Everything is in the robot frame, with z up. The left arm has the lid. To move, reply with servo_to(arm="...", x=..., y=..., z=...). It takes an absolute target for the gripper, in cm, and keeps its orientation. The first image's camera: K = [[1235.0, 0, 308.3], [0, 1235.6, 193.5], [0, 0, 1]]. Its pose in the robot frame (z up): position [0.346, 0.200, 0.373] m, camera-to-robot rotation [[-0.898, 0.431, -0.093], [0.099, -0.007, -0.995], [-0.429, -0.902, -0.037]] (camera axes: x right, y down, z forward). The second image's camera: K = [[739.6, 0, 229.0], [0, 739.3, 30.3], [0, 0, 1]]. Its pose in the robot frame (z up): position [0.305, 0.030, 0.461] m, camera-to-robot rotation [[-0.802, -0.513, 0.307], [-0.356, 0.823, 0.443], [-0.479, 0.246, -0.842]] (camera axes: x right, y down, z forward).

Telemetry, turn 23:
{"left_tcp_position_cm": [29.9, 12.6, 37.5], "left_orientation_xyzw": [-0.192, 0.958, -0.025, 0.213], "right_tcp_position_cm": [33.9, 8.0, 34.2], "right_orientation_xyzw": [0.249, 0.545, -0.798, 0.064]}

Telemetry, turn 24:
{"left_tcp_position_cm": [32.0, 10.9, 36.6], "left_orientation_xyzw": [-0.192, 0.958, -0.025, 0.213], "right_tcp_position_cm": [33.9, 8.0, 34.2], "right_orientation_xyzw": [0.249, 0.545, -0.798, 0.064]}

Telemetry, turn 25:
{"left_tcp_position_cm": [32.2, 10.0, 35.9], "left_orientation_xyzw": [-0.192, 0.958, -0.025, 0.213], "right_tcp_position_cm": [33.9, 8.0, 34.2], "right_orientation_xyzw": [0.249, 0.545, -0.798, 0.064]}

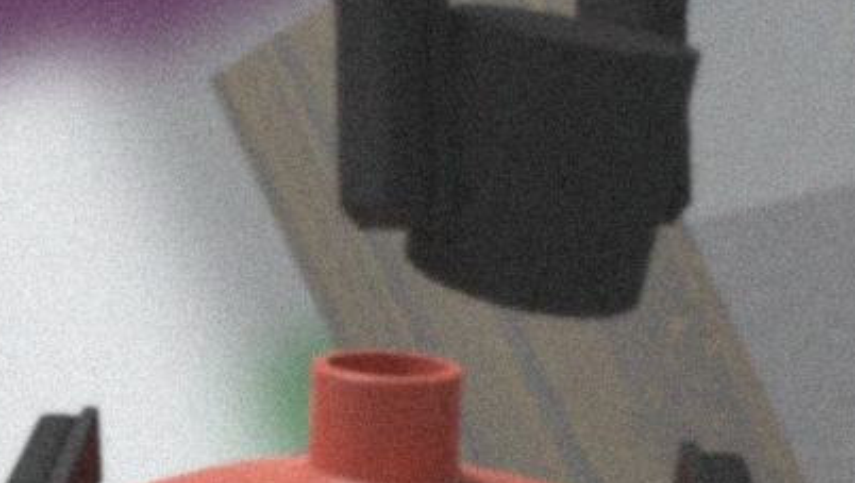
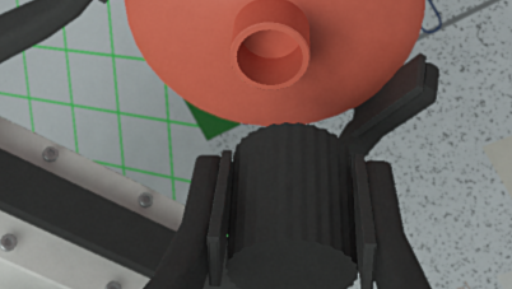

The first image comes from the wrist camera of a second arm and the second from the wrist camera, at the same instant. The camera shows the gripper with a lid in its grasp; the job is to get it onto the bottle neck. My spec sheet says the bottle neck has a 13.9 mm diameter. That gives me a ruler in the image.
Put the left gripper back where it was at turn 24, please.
servo_to(arm="left", x=32.0, y=10.9, z=36.6)
